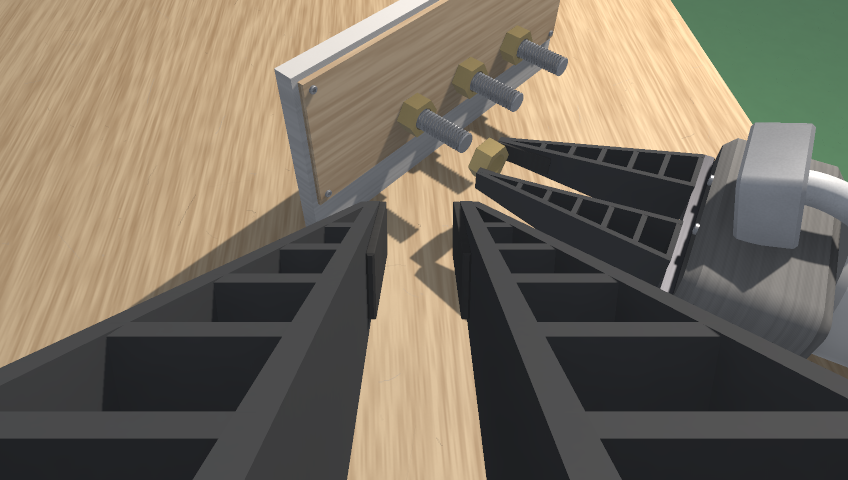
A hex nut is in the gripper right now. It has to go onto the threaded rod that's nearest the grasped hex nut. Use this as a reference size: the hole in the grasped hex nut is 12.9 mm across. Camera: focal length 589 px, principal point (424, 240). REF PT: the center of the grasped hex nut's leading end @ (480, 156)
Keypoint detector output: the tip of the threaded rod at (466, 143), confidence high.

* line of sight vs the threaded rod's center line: 65°
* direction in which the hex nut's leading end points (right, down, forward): [-0.75, -0.52, 0.40]
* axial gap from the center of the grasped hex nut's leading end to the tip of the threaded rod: 0.0101 m
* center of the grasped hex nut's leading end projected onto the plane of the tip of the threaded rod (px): (465, 147)
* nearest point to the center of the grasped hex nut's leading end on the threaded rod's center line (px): (481, 152)
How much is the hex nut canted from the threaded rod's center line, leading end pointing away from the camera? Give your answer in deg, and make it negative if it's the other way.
0
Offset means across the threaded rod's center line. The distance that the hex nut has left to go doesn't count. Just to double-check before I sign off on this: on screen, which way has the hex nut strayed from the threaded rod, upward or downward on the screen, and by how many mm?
Downward, 1.9 mm
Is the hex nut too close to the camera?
No.
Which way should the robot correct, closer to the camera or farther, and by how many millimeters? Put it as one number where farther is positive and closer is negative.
-1.9 mm
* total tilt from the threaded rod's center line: 0°
